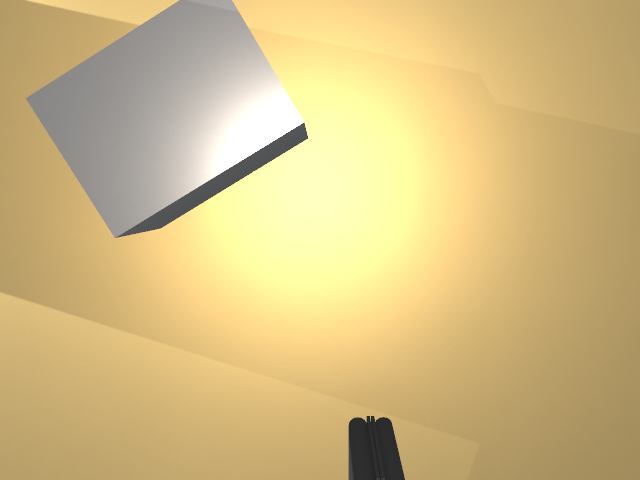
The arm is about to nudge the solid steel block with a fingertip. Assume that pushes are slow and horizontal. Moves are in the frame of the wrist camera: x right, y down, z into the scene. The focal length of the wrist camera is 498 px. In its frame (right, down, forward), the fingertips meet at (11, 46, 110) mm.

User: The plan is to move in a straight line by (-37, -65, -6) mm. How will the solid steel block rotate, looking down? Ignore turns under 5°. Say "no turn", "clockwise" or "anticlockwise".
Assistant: no turn
